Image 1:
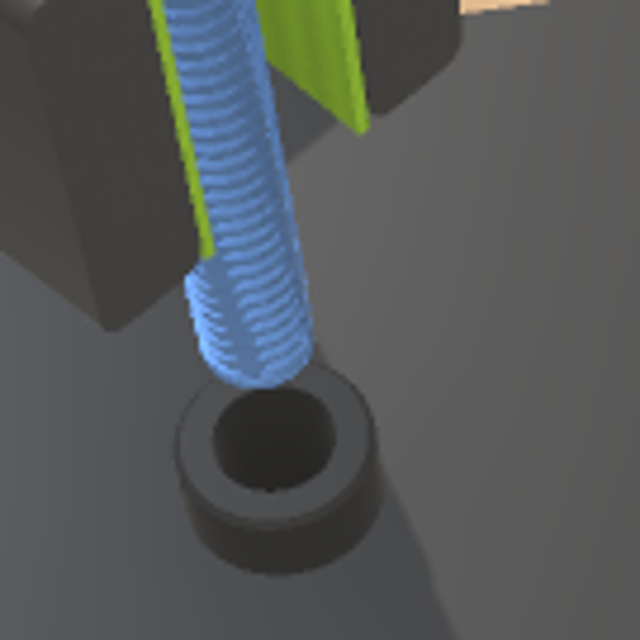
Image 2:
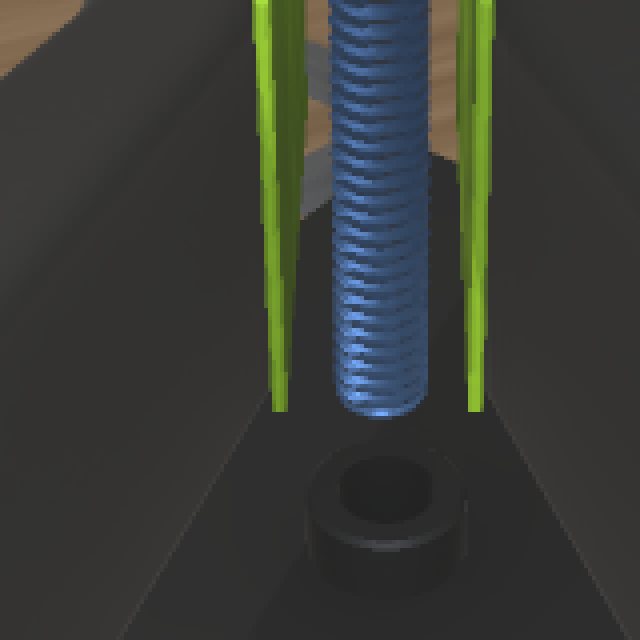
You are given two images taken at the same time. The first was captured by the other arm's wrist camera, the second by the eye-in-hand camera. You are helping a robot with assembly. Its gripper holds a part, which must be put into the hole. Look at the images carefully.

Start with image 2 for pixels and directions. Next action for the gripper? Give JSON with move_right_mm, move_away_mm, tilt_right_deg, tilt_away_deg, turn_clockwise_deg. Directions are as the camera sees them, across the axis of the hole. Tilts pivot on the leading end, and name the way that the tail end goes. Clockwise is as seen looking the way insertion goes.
{"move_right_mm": 0.3, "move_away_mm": 0.1, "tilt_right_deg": 0, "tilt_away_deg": 0, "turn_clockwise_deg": 0}
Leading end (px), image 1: [258, 343]
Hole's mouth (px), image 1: [274, 438]
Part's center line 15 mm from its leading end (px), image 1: [223, 172]
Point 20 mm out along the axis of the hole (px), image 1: [229, 221]
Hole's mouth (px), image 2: [386, 489]
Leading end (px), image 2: [381, 391]
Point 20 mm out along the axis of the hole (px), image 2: [384, 250]
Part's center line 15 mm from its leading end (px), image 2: [380, 200]
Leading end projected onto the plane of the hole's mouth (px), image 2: [382, 490]
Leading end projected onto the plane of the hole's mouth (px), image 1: [276, 434]
